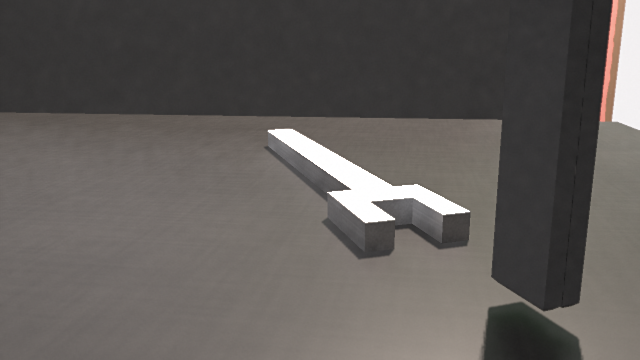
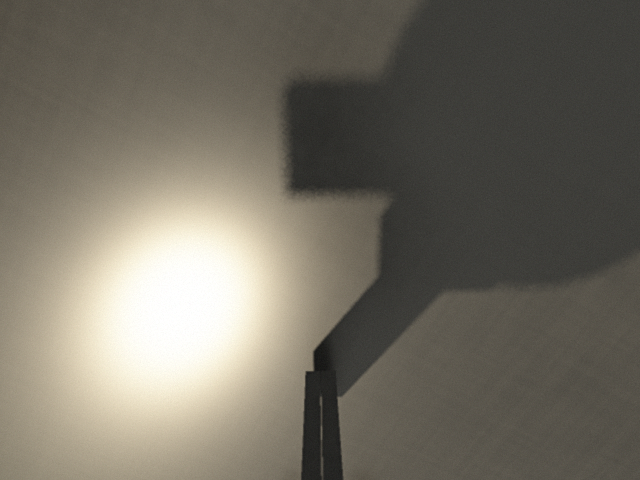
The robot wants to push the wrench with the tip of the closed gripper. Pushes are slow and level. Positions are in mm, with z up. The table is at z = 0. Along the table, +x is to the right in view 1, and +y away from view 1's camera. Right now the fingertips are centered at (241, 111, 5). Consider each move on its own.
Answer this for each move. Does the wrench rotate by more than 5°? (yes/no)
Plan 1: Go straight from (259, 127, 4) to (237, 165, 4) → no
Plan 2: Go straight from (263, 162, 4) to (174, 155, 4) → yes
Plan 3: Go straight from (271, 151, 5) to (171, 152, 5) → yes
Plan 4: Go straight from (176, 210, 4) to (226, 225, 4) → yes
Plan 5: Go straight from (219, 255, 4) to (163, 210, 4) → yes
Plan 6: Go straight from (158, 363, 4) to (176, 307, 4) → no
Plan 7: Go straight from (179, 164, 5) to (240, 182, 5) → yes
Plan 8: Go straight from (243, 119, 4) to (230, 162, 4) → no
